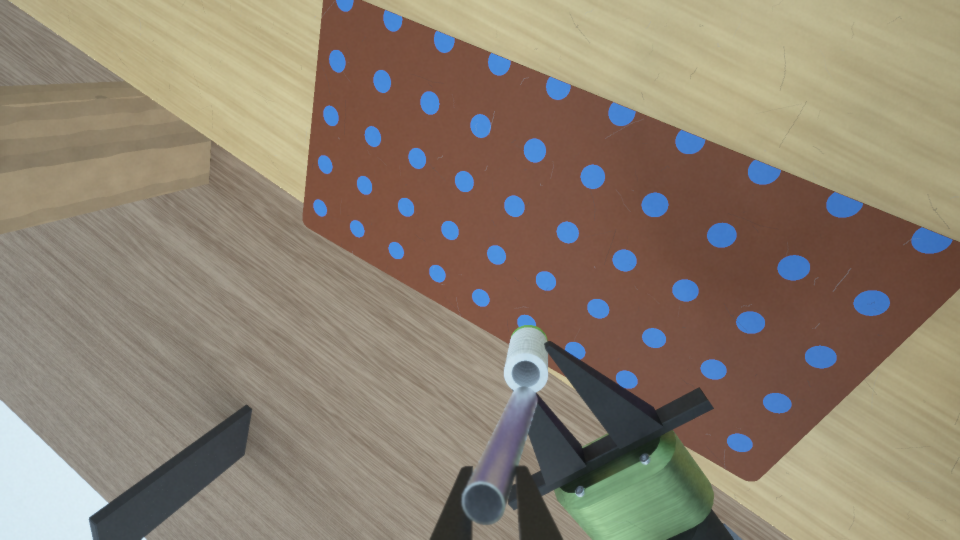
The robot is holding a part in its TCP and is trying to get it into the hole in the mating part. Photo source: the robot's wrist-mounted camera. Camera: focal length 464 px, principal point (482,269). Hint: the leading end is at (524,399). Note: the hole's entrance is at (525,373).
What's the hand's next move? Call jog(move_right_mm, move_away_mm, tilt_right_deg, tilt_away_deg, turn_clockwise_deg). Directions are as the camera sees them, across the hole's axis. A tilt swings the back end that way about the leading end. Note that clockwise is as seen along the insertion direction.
jog(-0.4, -5.7, 5, 9, 0)

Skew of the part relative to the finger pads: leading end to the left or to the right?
right
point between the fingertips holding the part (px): (494,471)
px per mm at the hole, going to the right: 2.5

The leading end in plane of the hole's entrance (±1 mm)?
no
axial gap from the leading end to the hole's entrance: 10.4 mm
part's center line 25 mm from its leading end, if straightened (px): (520,435)
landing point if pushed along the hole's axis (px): (525,387)
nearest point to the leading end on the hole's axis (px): (524,385)
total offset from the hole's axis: 5.7 mm
